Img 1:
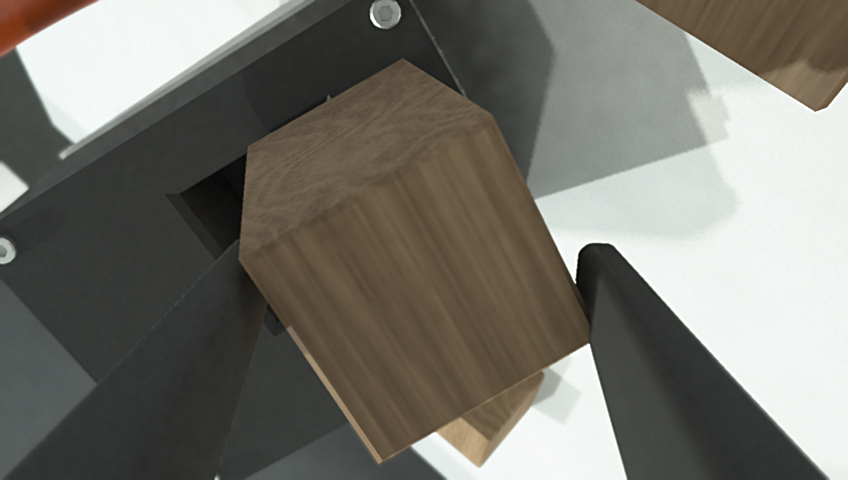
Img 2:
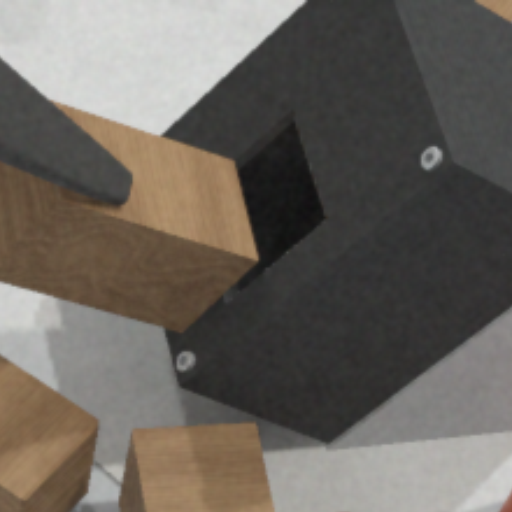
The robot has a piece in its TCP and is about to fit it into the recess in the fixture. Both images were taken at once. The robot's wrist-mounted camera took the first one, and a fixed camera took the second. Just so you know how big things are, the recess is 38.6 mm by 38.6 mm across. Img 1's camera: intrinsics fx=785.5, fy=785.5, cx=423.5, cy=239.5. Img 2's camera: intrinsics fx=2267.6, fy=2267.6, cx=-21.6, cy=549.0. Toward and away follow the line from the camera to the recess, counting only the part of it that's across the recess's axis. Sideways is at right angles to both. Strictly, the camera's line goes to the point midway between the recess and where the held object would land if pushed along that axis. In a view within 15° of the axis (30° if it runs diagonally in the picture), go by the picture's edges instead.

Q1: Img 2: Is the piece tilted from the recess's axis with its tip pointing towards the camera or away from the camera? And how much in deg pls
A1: Towards, 4 degrees

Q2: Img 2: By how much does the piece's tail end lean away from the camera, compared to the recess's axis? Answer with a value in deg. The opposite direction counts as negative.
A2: 4

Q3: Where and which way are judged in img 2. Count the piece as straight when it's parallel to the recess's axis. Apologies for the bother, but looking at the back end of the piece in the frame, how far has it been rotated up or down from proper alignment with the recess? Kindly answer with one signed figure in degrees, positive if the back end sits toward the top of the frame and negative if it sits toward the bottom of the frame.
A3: -5°

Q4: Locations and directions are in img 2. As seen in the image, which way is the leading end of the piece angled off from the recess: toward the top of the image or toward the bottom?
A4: top

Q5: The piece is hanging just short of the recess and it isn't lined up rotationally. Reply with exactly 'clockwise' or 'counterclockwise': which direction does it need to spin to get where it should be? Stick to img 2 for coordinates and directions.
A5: counterclockwise

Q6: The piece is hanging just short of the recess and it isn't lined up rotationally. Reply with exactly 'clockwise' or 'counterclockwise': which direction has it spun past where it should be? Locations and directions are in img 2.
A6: clockwise

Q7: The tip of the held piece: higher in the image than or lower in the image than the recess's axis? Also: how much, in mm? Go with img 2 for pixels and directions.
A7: Lower, 16.8 mm

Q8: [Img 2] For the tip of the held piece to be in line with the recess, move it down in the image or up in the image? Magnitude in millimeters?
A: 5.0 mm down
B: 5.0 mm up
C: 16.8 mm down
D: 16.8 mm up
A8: D

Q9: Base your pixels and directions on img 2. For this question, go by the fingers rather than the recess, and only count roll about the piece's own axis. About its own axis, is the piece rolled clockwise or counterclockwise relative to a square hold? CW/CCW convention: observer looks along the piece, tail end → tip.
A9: Counterclockwise

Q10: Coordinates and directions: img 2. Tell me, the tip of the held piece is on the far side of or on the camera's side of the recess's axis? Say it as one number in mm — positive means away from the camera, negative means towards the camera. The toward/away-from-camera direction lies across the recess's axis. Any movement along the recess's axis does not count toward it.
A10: 9.8

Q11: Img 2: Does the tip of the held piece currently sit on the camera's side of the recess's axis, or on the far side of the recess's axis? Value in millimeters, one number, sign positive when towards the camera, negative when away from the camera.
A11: -9.8

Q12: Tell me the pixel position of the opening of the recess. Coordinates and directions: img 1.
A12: (299, 222)

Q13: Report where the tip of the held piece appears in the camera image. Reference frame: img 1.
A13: (368, 175)

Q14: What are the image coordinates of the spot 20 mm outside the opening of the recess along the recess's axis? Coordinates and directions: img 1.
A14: (293, 257)

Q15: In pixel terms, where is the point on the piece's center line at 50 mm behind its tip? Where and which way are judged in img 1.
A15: (406, 251)

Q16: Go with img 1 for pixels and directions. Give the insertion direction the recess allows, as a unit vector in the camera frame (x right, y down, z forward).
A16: [-0.09, -0.38, 0.92]

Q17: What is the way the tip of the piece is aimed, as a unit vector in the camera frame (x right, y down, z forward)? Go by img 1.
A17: [-0.19, -0.32, 0.93]

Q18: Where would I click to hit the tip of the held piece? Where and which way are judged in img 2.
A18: (210, 248)

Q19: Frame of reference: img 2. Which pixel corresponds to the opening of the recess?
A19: (259, 206)

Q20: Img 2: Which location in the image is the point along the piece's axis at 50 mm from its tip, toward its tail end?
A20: (73, 206)

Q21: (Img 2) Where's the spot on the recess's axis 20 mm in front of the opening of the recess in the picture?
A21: (211, 184)

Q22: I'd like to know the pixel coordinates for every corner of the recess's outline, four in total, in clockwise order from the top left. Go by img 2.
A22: (200, 197), (289, 118), (321, 217), (228, 295)

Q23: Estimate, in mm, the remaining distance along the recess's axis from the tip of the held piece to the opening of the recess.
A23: 2.3 mm

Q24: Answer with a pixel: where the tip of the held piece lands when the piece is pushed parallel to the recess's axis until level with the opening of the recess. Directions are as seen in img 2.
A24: (215, 250)

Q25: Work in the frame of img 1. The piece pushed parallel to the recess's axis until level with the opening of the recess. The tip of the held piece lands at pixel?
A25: (367, 172)
